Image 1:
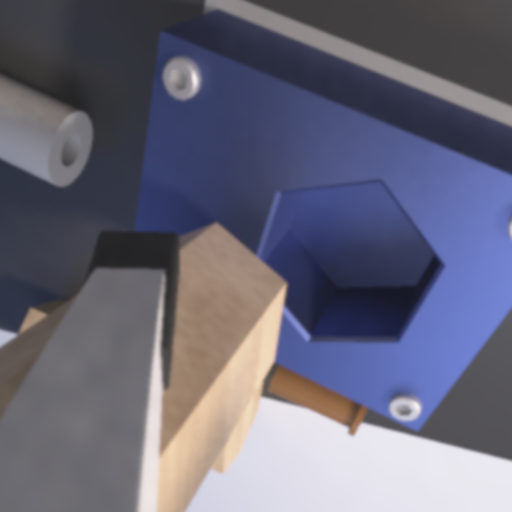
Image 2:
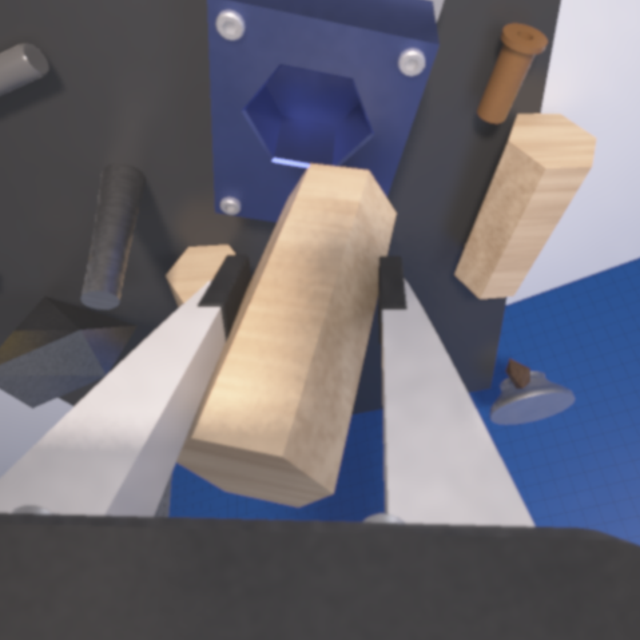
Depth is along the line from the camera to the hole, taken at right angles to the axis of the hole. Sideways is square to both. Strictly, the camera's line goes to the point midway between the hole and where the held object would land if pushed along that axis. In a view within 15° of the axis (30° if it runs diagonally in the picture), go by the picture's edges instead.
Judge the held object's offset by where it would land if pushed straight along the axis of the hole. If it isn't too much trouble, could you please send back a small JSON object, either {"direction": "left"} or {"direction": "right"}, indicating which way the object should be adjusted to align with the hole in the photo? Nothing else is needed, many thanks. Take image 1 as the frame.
{"direction": "right"}
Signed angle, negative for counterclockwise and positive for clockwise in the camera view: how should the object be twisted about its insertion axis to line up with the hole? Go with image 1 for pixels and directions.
12.3°
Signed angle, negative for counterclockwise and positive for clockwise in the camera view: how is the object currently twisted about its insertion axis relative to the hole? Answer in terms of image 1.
-12.3°
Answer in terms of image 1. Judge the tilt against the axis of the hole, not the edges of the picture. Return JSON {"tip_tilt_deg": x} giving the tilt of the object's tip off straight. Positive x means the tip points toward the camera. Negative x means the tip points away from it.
{"tip_tilt_deg": -10.6}
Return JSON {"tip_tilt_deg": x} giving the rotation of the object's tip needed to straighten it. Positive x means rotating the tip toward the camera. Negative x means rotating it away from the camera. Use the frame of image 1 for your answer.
{"tip_tilt_deg": 10.6}
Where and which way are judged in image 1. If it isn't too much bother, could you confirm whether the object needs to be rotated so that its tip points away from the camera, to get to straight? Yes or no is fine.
No
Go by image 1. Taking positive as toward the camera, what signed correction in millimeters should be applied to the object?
+17 mm
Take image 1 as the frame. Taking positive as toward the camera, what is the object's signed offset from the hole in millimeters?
-17 mm
